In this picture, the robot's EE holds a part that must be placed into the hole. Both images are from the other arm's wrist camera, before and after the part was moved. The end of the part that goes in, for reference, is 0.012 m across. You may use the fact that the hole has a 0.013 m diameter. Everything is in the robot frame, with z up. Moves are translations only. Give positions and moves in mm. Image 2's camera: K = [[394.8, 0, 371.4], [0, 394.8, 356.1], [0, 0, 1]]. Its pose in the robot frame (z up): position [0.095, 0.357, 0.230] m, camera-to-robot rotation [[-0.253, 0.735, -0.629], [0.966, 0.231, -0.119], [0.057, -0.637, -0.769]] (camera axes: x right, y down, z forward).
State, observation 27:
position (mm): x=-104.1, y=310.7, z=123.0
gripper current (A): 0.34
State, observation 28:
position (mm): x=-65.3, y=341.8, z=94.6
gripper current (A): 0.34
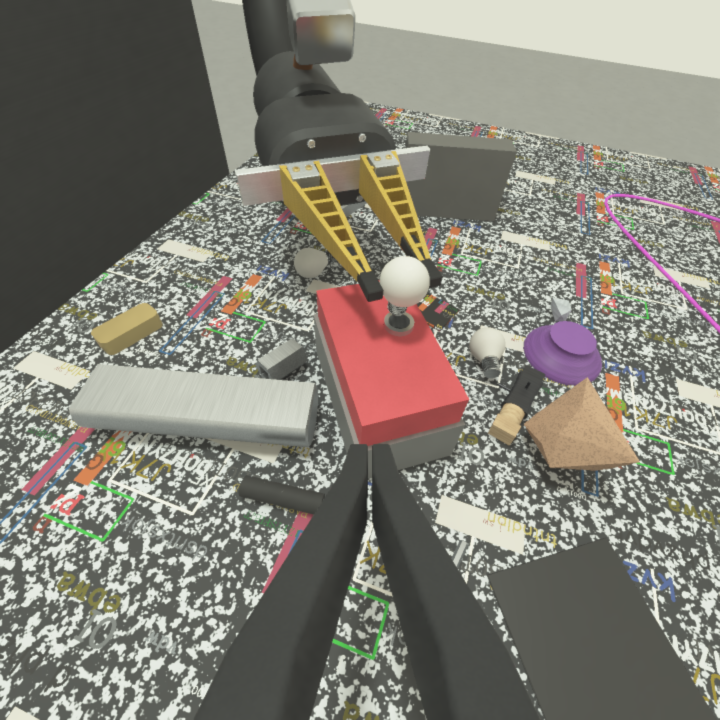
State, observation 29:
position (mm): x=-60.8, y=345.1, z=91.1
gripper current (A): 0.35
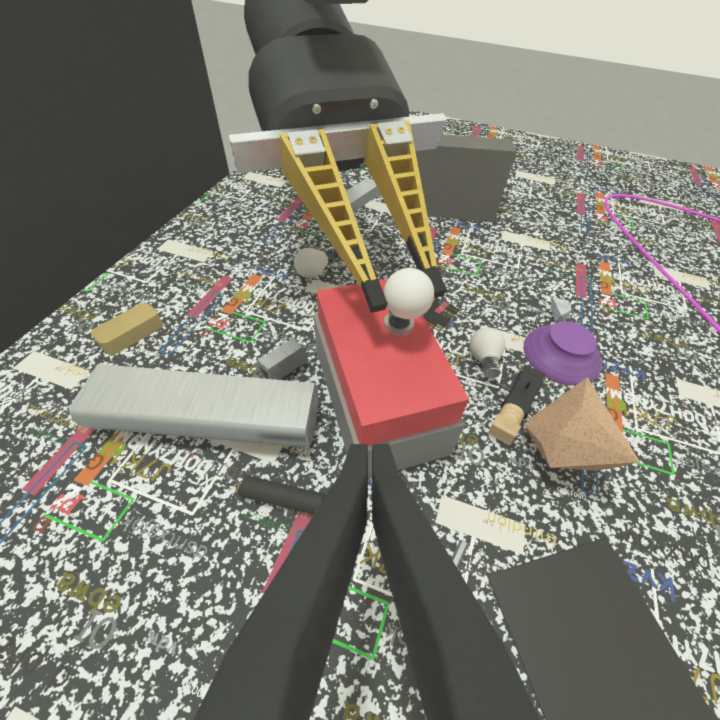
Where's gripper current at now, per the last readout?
0.35 A
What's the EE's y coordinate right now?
345.1 mm
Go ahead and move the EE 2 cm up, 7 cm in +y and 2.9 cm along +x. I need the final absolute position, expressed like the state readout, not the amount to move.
x=-31.8, y=415.1, z=111.1
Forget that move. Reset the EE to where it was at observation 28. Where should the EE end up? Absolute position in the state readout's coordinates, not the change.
x=-65.3, y=341.8, z=94.6
